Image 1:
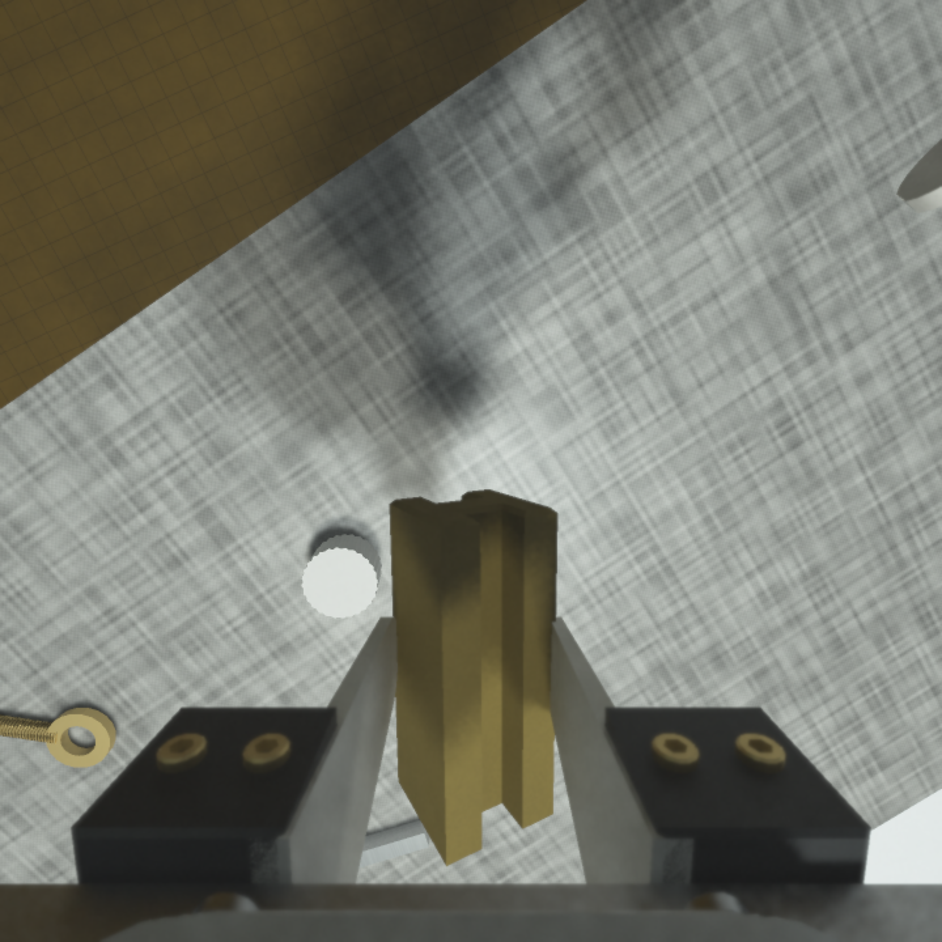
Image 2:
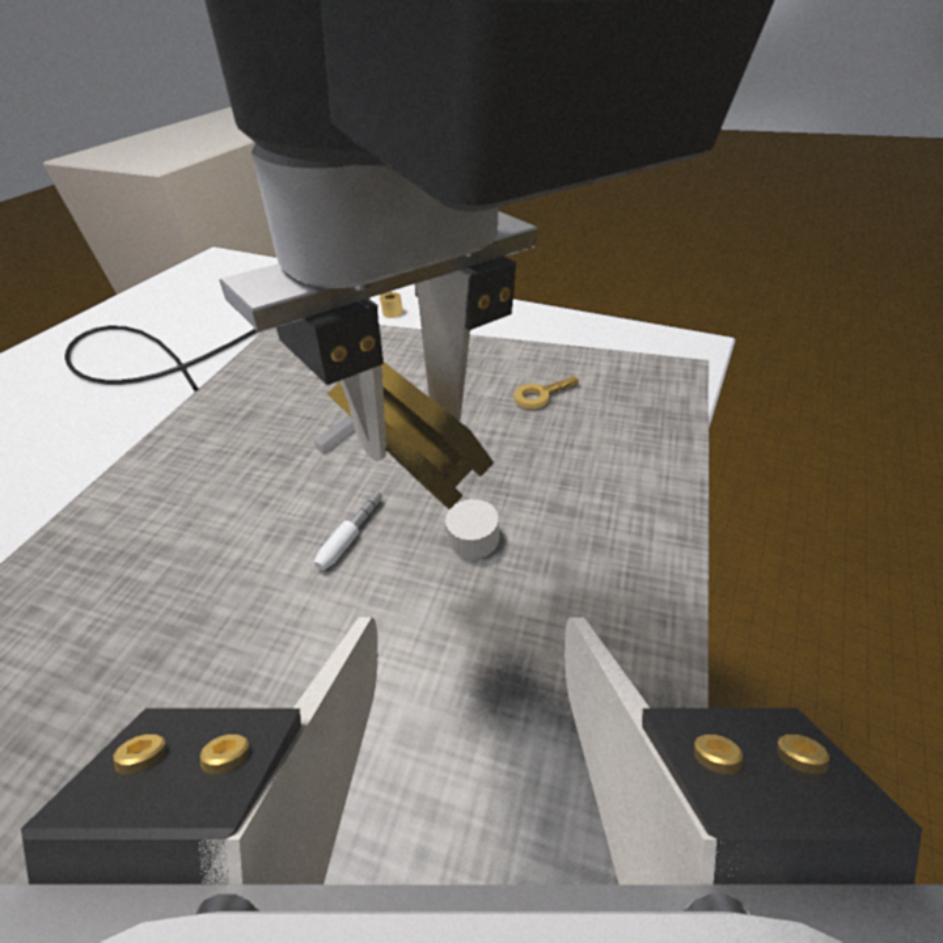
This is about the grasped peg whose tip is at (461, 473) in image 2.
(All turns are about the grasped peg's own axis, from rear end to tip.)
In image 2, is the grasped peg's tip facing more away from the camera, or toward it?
Toward

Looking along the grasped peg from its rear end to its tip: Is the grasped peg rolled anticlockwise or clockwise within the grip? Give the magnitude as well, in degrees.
Clockwise, 29°

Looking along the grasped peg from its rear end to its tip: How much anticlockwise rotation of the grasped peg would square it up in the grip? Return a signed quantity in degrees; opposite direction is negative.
29

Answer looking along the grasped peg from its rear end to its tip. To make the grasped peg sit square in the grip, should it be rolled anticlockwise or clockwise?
Anticlockwise

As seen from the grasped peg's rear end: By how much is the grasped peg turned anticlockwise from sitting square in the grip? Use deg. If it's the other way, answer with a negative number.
-29
